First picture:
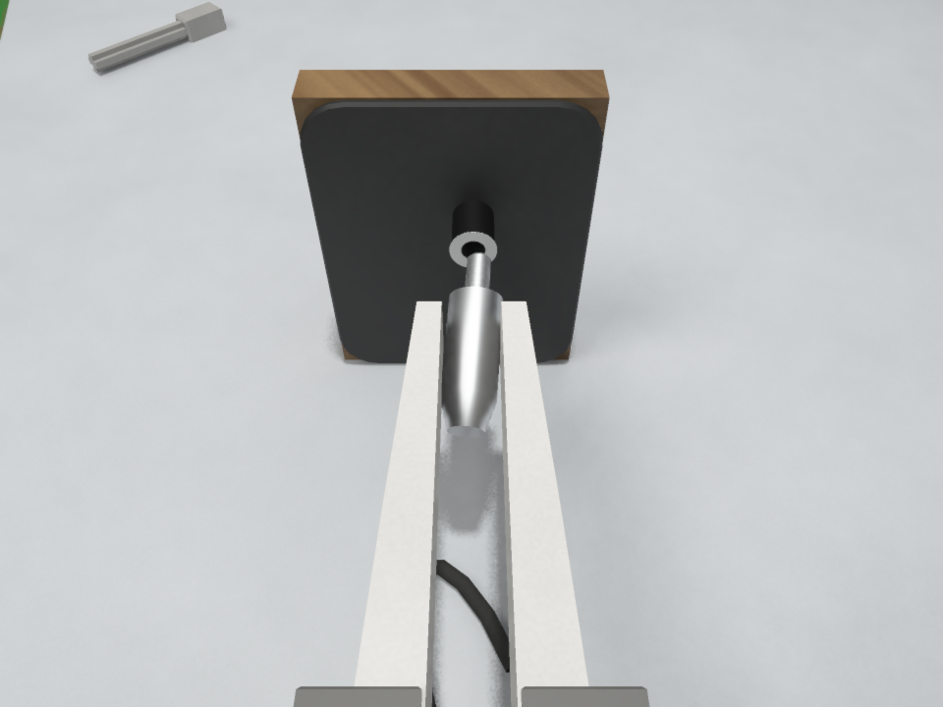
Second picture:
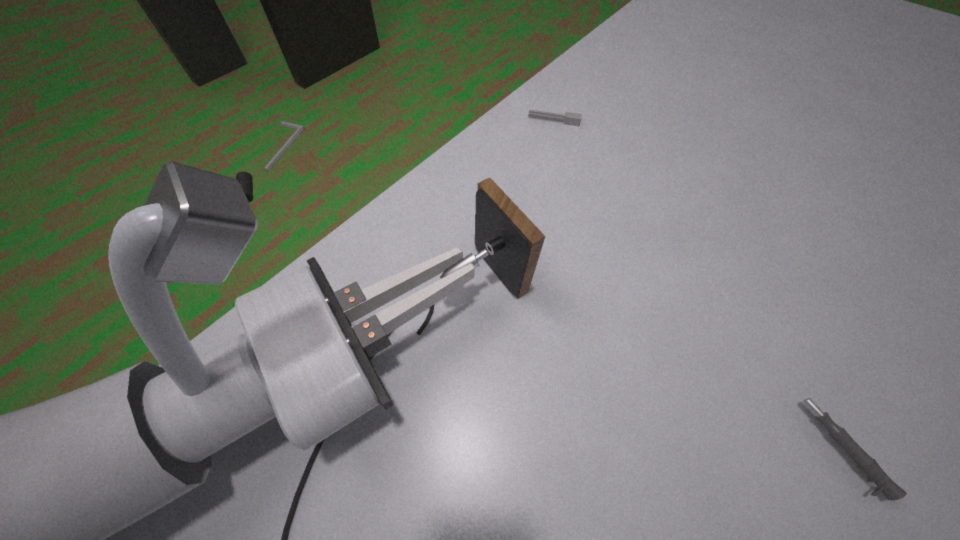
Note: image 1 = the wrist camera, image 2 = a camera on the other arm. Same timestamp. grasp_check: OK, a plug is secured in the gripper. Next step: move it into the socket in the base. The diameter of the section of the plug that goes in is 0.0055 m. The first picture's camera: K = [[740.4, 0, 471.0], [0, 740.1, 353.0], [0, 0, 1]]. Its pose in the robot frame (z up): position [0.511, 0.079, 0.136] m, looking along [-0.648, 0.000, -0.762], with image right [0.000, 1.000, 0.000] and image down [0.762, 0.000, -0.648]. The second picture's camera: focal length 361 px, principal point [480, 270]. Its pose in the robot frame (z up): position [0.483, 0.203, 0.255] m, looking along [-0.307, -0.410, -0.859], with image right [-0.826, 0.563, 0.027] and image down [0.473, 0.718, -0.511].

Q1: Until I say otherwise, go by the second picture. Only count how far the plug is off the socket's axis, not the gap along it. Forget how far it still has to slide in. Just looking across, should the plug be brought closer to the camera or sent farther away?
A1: farther away

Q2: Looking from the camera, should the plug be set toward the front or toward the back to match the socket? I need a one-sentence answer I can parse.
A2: It should be set toward the back.

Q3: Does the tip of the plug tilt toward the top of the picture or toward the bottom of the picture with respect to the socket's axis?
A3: up

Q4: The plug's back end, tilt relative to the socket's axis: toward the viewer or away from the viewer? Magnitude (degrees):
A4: 17° away

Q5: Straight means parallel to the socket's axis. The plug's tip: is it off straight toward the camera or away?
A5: Toward, by 17°.

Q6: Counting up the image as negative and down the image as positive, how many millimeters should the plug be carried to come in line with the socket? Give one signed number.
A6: -1 mm

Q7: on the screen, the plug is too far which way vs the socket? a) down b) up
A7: a

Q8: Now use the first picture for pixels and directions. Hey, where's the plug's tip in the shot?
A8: [479, 257]

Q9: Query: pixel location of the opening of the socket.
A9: [473, 250]

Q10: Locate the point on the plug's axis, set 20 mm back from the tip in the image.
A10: [473, 336]

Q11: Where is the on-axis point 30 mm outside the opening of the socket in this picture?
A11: [473, 348]

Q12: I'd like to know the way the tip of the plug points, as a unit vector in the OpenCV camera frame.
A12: [0.07, -0.91, 0.40]

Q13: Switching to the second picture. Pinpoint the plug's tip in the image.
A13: [487, 251]

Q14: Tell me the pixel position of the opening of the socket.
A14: [489, 248]

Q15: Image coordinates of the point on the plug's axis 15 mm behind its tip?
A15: [471, 261]

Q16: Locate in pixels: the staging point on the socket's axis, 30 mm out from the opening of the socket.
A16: [457, 266]

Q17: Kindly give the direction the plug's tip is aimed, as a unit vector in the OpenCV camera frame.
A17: [0.84, -0.55, 0.02]

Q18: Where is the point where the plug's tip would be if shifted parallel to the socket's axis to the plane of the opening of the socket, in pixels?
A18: [490, 249]

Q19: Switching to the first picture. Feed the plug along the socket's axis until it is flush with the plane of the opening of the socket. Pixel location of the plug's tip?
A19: [479, 248]
